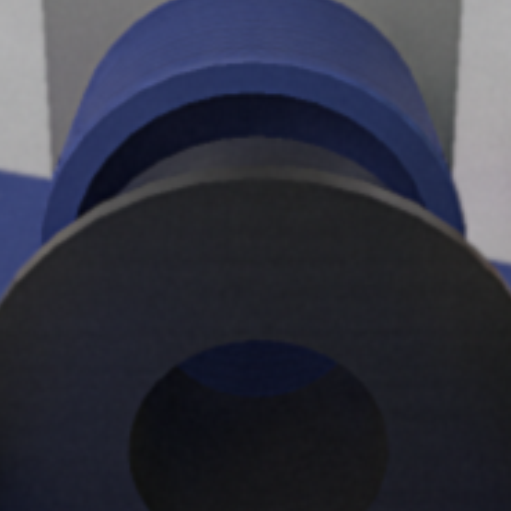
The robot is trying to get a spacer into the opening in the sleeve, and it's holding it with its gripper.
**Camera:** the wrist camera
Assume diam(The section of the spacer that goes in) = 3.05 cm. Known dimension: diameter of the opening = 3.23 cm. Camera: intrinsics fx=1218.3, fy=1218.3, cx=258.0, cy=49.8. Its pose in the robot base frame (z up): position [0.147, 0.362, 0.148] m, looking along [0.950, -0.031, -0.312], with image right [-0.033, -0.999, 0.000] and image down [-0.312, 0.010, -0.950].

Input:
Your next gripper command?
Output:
It's lined up and straight, so push it straight in.
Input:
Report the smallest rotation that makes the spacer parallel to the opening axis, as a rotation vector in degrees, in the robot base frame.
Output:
[0, 0, 0]
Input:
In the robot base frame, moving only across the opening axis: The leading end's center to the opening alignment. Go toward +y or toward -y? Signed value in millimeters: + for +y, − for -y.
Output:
0.3
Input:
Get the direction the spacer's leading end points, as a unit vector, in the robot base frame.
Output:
[1.00, -0.02, 0.00]
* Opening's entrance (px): x=252, y=262
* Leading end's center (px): x=256, y=305
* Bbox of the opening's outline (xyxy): [71, 94, 433, 416]
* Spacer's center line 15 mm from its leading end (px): x=257, y=410
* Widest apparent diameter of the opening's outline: 362 px
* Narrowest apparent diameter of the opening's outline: 323 px
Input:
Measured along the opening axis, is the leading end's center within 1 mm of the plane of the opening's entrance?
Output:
No
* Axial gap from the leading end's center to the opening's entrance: 6.3 mm
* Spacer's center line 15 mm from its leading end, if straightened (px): x=256, y=411
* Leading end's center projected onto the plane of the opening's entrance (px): x=256, y=268
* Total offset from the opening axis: 0.7 mm
